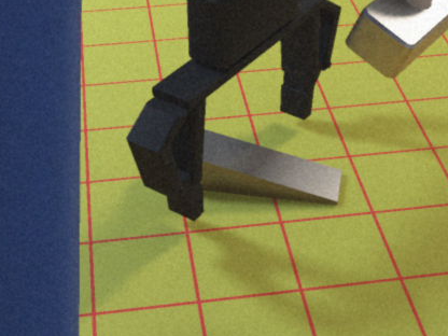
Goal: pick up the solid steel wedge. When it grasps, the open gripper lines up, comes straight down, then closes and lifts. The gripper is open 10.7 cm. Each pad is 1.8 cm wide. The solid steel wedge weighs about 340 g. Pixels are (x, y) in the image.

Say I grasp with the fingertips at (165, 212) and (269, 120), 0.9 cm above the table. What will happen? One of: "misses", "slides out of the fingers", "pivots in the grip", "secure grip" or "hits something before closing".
secure grip
